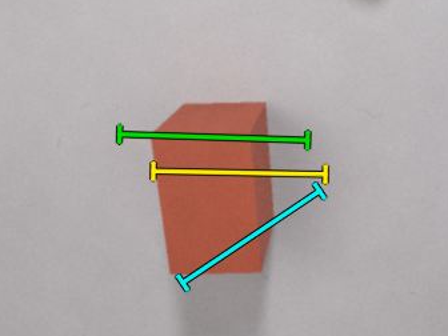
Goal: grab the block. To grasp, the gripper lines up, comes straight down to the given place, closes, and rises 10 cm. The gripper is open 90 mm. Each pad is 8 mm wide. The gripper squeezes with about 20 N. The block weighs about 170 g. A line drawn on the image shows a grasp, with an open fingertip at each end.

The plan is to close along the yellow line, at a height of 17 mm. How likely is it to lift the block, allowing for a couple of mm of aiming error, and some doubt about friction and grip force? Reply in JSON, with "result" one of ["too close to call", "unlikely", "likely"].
{"result": "likely"}
